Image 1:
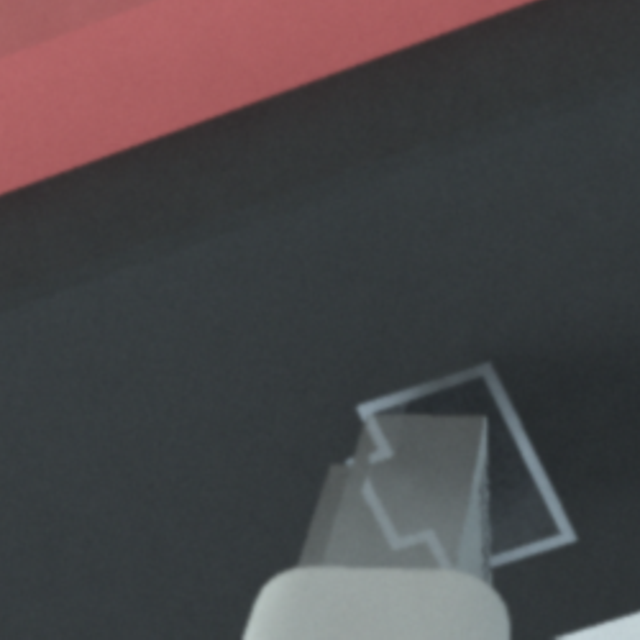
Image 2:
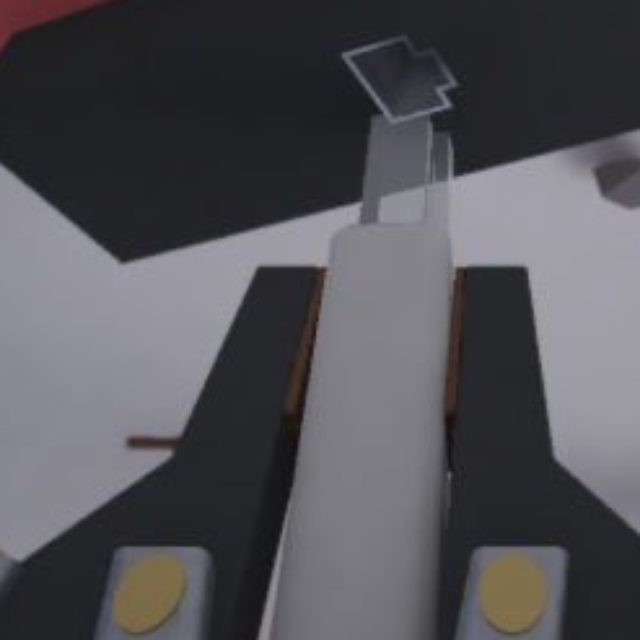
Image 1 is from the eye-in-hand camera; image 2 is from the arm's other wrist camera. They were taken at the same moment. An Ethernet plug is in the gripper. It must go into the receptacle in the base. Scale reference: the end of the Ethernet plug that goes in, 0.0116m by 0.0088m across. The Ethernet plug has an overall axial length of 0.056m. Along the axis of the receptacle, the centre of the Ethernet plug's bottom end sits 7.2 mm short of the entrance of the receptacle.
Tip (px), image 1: (430, 501)
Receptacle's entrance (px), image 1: (468, 473)
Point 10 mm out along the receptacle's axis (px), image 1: (450, 584)
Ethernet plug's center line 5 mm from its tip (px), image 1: (417, 557)
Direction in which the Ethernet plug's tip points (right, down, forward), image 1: [0.03, -0.33, 0.94]
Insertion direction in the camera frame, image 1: [0.01, -0.35, 0.94]
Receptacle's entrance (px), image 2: (398, 80)
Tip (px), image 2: (405, 145)
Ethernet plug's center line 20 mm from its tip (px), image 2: (391, 306)
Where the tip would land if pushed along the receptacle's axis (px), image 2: (410, 99)
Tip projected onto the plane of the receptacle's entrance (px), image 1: (444, 425)

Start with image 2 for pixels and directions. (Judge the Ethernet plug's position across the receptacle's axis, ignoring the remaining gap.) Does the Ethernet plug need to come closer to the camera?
Yes.

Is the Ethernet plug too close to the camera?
No.

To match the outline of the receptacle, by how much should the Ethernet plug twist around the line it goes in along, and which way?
Anticlockwise, 22°.

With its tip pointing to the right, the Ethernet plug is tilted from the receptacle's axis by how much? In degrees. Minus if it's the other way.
-1

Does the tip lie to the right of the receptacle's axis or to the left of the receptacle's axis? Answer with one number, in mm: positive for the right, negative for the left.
2

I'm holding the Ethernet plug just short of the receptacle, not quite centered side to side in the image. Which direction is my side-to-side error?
Rightward.

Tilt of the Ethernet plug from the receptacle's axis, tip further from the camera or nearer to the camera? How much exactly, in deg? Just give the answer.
Nearer, 1°

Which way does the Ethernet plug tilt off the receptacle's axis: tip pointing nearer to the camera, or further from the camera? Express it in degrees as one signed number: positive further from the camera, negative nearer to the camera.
-1
